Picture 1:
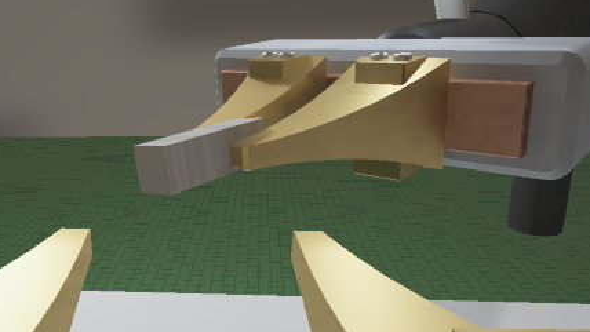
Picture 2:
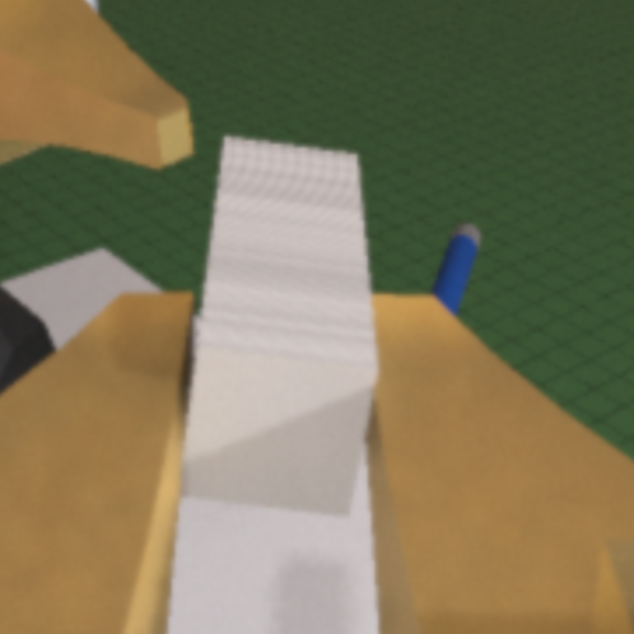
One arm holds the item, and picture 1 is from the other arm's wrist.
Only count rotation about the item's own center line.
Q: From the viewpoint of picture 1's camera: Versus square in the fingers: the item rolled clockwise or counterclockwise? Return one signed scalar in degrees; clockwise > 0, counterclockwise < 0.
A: -7
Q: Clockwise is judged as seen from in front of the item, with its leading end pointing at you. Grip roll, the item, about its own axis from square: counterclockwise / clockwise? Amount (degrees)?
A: counterclockwise, 7 degrees
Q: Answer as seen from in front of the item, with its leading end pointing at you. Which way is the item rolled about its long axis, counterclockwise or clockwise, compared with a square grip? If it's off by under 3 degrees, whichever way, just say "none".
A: counterclockwise
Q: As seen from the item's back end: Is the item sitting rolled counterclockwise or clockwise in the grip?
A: clockwise
